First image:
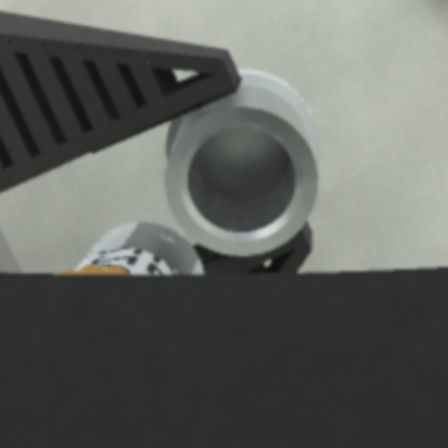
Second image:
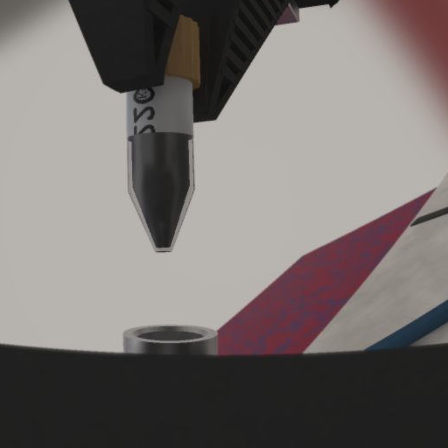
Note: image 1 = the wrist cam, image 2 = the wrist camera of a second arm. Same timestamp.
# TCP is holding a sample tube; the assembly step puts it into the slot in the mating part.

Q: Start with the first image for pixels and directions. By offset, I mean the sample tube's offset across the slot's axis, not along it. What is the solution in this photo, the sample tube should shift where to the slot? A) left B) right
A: B
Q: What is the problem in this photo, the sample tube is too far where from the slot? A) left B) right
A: A
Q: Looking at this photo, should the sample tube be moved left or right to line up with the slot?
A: It should be moved right.
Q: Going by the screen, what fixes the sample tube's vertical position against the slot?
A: Bring it higher
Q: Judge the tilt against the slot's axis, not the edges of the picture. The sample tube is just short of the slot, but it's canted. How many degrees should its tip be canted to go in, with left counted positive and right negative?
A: +4.6°
